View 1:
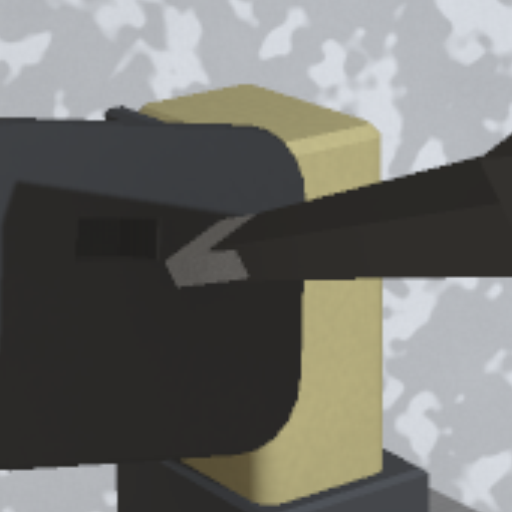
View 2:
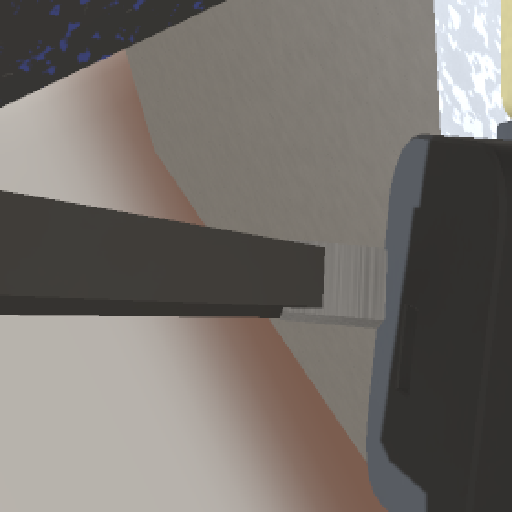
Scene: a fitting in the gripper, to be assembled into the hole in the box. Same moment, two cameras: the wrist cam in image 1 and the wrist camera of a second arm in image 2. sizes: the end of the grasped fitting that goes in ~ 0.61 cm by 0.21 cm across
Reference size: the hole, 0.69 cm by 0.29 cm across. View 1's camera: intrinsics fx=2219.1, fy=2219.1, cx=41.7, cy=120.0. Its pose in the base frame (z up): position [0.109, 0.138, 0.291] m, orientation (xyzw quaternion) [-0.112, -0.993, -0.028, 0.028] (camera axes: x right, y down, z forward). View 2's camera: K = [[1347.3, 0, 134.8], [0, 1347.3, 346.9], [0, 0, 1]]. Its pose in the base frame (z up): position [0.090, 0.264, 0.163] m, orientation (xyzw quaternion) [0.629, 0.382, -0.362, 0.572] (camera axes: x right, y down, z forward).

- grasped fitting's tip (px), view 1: (197, 253)
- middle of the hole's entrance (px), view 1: (118, 239)
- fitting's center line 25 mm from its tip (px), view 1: (443, 217)
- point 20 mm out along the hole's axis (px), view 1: (295, 256)
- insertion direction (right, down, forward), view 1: [-0.53, -0.01, 0.85]
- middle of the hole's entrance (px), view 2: (406, 349)
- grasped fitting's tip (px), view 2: (383, 288)
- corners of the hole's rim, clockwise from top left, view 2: (404, 304), (416, 310), (407, 395), (396, 387)
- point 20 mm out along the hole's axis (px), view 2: (162, 340)
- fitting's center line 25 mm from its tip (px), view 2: (69, 259)
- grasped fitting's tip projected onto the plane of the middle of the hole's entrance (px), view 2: (416, 290)
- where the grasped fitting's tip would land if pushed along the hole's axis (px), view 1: (175, 251)
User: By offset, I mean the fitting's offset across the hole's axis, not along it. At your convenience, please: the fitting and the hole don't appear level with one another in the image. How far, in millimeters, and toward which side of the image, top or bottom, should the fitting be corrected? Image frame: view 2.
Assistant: Toward the bottom, 4.8 mm
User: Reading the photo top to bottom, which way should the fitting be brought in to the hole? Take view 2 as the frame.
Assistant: Toward the bottom
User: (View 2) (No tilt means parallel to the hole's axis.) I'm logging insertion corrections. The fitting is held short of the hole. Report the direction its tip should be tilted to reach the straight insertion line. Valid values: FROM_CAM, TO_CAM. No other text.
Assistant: FROM_CAM
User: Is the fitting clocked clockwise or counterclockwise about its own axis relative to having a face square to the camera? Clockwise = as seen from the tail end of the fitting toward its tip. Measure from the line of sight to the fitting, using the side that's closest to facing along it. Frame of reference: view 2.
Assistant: counterclockwise
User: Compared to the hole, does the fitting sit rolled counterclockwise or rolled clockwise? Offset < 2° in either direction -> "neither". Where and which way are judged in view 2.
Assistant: counterclockwise
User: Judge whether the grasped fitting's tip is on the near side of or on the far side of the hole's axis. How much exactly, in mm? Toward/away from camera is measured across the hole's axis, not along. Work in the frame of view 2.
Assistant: near side, 1.7 mm
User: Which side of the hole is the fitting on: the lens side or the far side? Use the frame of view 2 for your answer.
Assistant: the lens side
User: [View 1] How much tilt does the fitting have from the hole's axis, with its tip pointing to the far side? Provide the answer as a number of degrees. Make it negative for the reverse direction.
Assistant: -1
